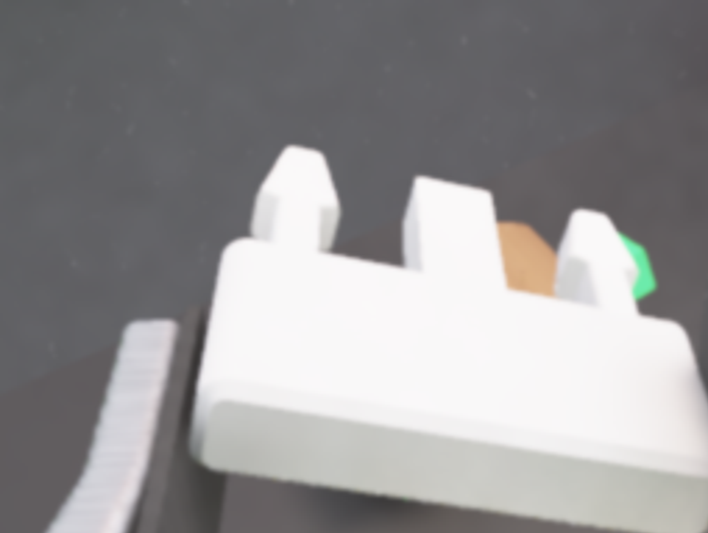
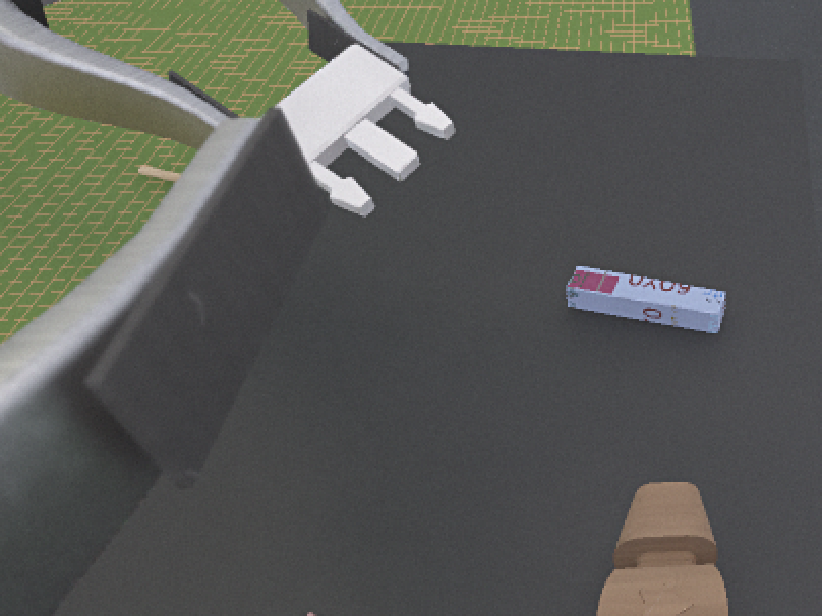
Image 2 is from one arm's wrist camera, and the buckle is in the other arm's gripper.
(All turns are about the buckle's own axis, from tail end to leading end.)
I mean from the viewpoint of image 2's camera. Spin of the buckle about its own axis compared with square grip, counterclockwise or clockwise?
Counterclockwise
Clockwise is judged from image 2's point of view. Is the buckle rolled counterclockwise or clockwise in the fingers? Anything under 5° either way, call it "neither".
Counterclockwise
